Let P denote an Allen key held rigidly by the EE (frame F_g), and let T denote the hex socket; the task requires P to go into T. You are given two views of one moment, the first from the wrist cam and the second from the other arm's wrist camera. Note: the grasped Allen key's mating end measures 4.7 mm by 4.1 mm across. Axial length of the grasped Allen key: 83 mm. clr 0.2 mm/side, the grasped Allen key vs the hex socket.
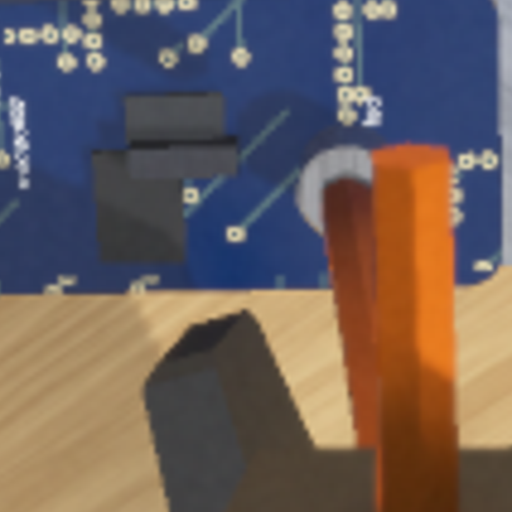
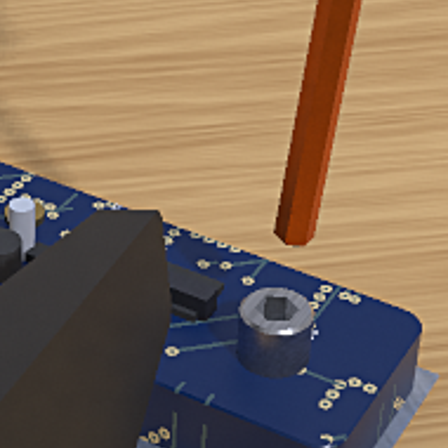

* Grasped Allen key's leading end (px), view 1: (345, 201)
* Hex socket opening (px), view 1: (347, 196)
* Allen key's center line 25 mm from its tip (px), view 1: (363, 303)
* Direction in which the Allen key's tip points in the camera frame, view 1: [0.08, -0.28, 0.96]
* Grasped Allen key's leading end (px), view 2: (293, 236)
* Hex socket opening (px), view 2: (277, 308)
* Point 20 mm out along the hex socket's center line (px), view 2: (290, 161)
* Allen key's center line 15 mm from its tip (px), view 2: (315, 124)
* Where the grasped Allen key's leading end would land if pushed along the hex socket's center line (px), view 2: (287, 296)
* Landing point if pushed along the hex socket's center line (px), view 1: (346, 166)
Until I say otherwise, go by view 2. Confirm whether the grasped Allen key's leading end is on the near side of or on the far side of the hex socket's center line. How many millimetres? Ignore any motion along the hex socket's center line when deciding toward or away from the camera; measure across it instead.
2 mm to the far side
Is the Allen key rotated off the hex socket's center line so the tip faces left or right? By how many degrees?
5° left
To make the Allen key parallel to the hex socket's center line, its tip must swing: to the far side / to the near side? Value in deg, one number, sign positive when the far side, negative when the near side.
1
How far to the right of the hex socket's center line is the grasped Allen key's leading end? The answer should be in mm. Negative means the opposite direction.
1
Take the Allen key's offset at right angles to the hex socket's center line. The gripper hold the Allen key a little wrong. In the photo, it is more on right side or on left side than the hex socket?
Right side
